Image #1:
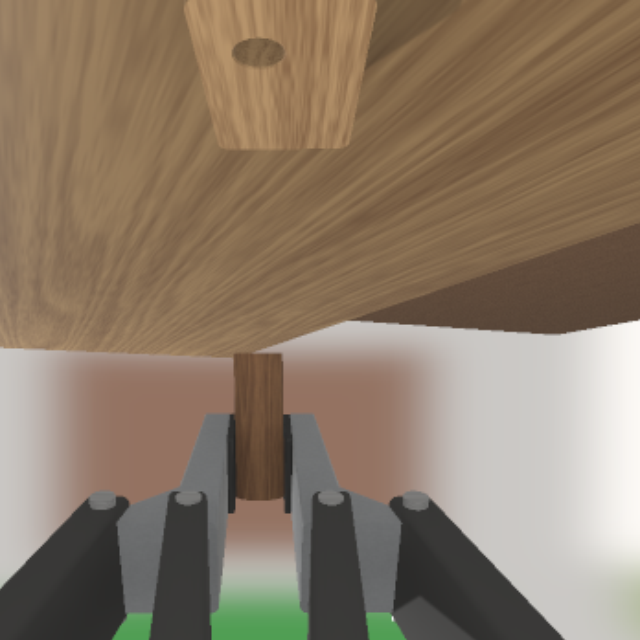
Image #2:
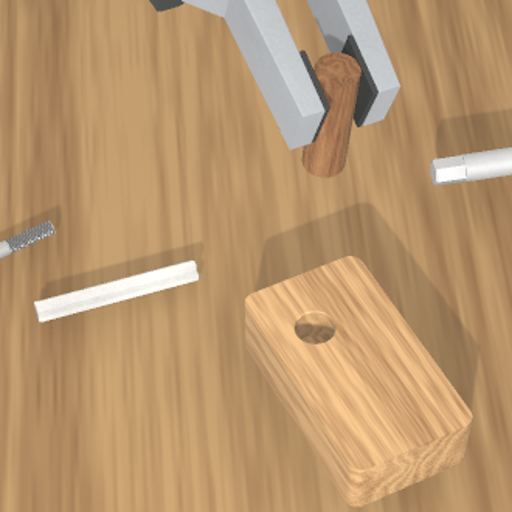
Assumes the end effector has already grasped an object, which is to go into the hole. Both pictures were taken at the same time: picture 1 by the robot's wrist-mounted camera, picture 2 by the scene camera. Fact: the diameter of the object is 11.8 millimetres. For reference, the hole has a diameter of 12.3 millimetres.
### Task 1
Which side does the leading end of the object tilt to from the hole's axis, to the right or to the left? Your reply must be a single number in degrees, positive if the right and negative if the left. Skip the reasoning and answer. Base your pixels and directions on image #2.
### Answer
-4
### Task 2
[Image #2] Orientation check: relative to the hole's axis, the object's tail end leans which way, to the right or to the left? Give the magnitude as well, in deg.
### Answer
Right, 4°
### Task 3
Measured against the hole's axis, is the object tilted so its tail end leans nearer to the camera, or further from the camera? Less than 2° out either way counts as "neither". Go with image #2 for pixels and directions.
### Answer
Nearer
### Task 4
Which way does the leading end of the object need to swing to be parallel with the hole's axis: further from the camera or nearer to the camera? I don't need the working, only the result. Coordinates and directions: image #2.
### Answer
Nearer
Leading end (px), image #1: (258, 353)
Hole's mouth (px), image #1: (259, 54)
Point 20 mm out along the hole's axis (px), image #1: (258, 138)
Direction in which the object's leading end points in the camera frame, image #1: [-0.01, -0.99, -0.12]
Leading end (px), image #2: (323, 160)
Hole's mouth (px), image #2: (315, 327)
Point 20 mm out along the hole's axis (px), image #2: (317, 284)
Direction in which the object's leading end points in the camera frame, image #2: [-0.04, 0.49, 0.87]
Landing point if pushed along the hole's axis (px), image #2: (314, 327)
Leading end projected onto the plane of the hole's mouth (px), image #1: (258, 54)
